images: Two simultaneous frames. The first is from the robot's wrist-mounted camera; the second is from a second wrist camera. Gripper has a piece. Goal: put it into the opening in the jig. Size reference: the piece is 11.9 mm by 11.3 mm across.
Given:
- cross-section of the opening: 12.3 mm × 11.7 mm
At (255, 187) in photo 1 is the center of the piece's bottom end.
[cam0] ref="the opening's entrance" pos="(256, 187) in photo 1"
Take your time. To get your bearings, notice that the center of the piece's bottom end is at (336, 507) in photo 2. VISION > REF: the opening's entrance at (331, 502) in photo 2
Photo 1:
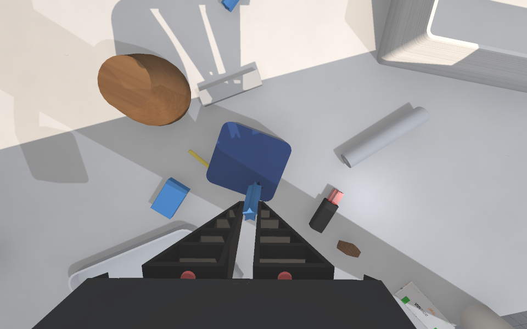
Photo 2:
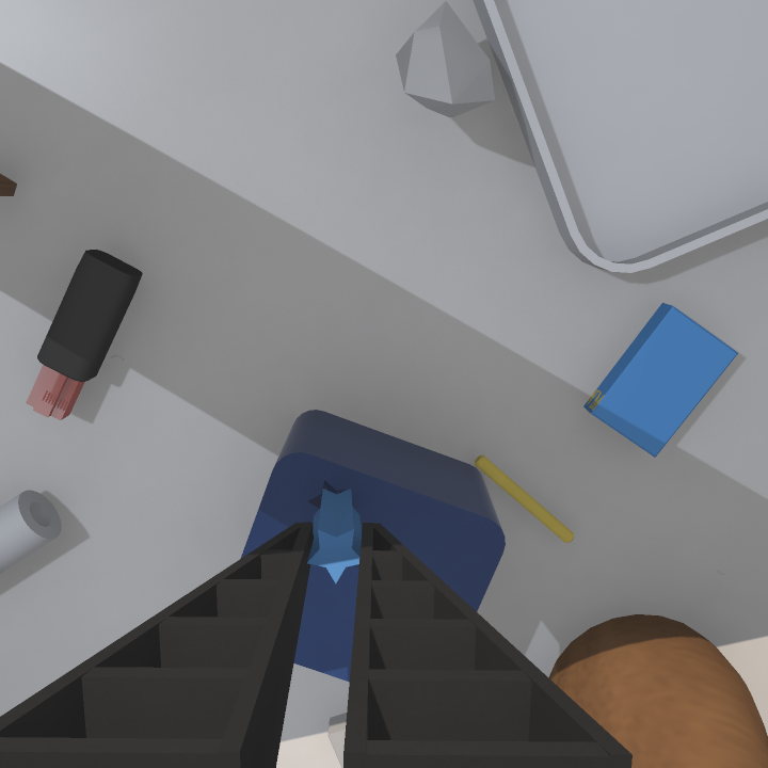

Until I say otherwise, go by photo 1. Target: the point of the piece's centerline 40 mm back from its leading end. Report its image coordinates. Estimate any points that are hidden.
(250, 211)
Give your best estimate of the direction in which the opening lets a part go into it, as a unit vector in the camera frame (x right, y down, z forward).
[-0.01, -0.19, 0.98]
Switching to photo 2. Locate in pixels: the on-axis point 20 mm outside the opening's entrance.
(325, 532)
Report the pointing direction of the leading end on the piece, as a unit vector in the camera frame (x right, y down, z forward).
[-0.05, -0.06, 1.00]
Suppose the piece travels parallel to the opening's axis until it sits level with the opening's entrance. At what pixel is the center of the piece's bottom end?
(337, 504)
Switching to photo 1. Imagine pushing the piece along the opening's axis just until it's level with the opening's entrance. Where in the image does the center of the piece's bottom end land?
(255, 186)
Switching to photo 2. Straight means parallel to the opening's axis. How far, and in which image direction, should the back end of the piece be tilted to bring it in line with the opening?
1.7° to the left
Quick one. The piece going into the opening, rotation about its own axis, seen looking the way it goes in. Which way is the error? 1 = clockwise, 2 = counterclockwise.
2
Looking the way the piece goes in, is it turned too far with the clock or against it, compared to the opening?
Against it
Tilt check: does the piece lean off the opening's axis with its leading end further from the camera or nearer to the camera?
further
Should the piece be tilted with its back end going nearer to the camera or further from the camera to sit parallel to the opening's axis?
further
